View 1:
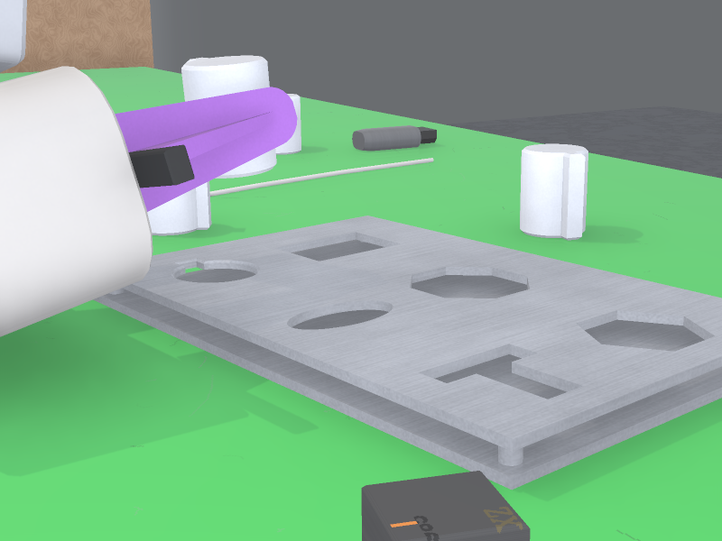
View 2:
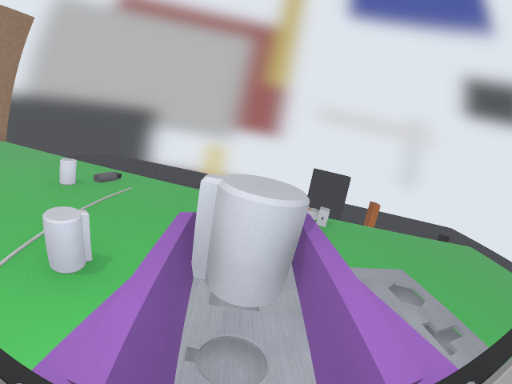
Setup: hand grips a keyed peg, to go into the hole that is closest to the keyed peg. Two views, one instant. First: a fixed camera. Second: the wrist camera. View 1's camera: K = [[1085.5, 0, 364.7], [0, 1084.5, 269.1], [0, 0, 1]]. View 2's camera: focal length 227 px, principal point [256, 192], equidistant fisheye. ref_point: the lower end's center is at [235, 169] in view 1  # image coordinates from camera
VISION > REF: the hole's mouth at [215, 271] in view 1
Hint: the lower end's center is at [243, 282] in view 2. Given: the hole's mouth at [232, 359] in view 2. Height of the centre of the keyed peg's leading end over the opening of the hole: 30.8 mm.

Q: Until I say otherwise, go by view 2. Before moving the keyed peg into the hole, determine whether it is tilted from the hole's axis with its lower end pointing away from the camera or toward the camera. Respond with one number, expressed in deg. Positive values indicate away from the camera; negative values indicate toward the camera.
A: 4
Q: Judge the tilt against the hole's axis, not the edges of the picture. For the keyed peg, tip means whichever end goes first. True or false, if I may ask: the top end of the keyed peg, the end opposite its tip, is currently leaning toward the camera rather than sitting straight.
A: True
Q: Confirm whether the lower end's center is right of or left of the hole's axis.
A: left
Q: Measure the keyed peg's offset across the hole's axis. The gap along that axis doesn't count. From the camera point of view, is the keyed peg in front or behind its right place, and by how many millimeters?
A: Behind, 9 mm
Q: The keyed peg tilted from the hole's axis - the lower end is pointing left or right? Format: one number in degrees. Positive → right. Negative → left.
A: -1
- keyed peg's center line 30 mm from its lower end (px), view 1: [225, 73]
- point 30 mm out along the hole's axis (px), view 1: [211, 176]
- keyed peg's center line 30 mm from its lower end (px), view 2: [262, 198]
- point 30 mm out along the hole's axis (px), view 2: [246, 302]
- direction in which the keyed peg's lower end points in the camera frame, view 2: [-0.20, 0.95, 0.26]
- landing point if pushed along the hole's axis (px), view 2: [230, 341]
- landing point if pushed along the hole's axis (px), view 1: [239, 265]
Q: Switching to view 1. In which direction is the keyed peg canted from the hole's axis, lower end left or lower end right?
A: right
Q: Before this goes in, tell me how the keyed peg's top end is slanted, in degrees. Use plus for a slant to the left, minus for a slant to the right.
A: +3°
